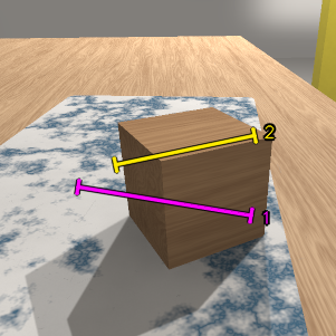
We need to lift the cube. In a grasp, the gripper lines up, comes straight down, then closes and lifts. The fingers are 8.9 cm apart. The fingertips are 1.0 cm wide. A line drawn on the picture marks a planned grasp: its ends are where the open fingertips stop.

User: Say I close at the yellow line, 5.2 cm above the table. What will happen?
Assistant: It's held firmly, and lifts cleanly.
